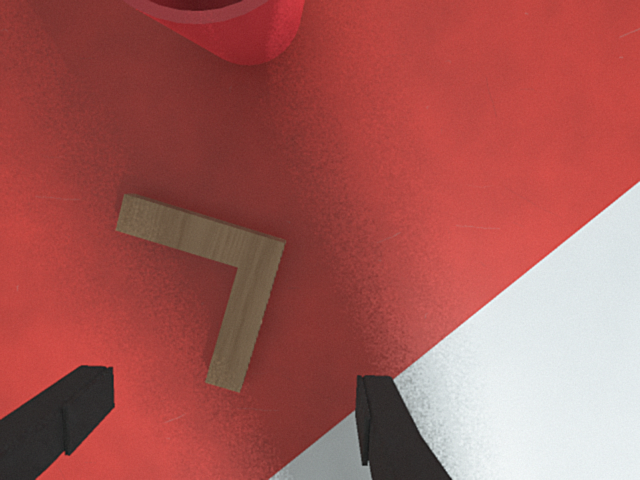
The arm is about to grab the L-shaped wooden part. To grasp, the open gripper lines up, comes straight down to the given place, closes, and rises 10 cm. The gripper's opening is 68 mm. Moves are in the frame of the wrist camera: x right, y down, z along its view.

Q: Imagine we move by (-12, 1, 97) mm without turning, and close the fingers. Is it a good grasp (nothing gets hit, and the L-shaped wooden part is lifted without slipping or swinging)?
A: Yes
